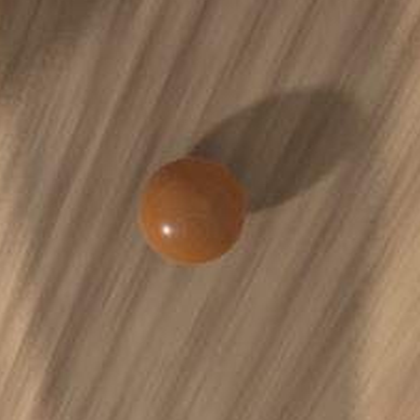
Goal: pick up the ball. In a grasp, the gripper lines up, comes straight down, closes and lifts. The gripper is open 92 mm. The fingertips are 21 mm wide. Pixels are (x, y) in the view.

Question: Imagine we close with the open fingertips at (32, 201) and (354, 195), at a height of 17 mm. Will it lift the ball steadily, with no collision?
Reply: Yes.
